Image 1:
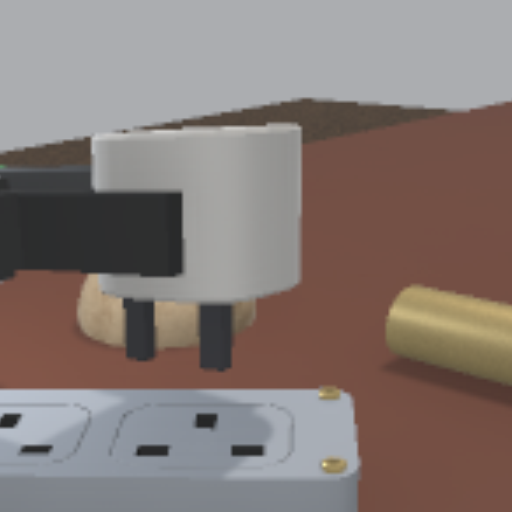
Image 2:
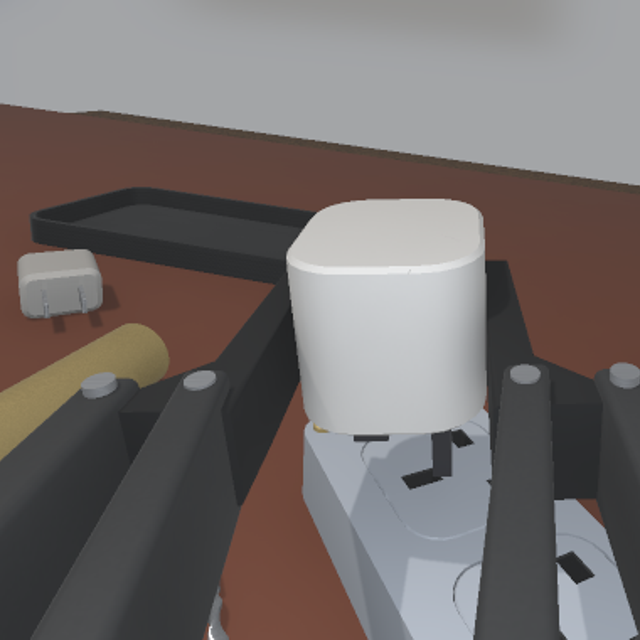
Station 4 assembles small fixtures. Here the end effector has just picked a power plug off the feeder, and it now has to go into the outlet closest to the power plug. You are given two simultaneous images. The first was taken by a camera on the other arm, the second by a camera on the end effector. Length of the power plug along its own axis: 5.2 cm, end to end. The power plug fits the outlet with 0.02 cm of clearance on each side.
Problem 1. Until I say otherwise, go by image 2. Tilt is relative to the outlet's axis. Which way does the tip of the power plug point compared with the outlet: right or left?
Right
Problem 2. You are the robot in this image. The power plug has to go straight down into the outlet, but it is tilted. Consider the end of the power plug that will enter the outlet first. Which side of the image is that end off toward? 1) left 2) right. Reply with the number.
2
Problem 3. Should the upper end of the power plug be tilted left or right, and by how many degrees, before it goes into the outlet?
Right, 6 degrees
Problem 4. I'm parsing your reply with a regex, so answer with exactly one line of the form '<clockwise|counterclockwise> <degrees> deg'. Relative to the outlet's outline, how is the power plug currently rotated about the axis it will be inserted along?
clockwise 30 deg
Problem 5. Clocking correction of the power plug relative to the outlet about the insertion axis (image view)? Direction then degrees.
CCW 30 deg
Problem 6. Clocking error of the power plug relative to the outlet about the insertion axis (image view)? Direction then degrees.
CW 30 deg
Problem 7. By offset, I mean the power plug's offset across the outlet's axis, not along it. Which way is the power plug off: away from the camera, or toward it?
toward
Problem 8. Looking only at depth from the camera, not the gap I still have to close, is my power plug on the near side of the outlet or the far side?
It's on the near side.
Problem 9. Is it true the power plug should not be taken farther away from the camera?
No
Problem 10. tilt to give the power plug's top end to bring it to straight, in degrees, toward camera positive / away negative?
-4°
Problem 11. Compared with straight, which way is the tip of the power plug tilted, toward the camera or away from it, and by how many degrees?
Away from the camera, 4°
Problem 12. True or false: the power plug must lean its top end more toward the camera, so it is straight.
False
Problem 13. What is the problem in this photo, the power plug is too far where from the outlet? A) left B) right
A
